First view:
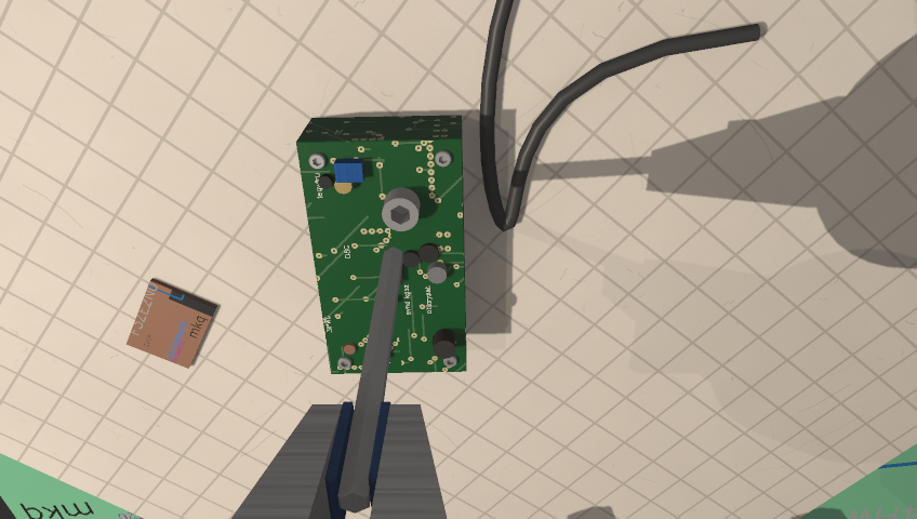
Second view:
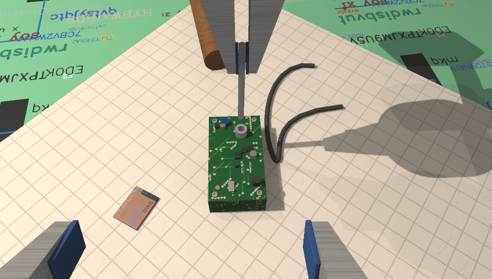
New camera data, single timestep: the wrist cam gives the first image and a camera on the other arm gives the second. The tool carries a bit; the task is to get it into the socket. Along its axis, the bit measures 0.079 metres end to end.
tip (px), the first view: [393, 255]
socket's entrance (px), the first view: [400, 214]
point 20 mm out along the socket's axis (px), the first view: [394, 248]
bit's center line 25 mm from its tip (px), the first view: [384, 309]
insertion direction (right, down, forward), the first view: [-0.01, -0.49, 0.87]
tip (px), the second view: [240, 117]
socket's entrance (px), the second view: [241, 128]
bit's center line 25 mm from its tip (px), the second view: [241, 98]
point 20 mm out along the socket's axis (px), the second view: [241, 114]
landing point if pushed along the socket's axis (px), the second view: [240, 130]
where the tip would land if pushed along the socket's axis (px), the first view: [399, 222]
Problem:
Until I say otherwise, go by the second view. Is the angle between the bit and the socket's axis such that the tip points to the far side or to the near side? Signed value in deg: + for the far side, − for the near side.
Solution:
+0.2
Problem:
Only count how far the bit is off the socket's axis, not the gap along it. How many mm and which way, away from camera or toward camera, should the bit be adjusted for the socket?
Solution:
2.4 mm away from the camera.
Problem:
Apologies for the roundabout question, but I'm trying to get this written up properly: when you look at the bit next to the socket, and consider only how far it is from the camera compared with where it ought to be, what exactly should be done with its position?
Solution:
Move it farther from the camera
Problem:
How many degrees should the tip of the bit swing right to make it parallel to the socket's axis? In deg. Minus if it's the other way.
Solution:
+0.5
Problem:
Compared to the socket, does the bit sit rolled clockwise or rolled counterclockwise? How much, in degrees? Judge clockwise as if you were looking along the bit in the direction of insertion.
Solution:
1.0 deg clockwise
